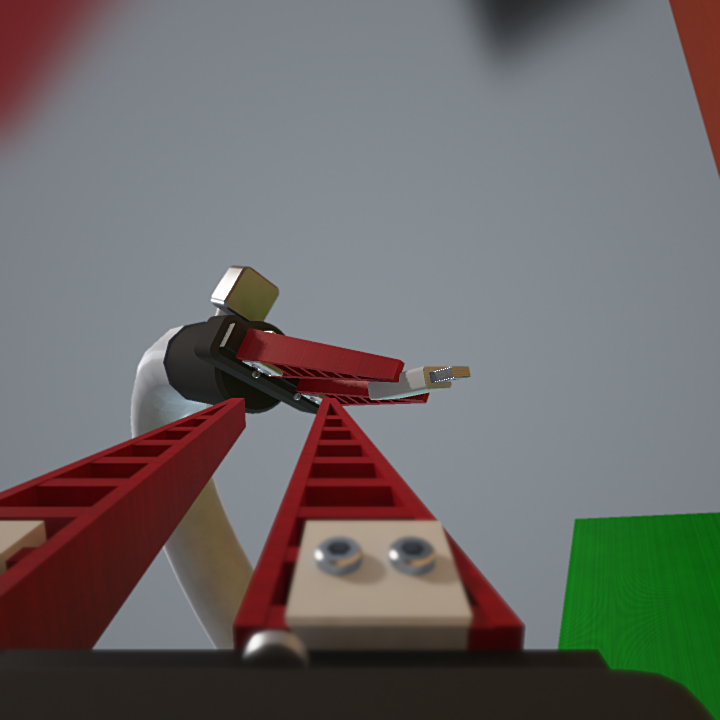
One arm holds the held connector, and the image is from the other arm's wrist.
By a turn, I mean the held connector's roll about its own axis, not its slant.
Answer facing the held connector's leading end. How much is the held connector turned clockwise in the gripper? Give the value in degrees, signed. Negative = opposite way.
-24.8

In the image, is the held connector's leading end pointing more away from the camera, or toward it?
toward

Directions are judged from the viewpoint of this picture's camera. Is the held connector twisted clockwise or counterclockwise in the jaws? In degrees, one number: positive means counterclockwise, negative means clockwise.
24.8
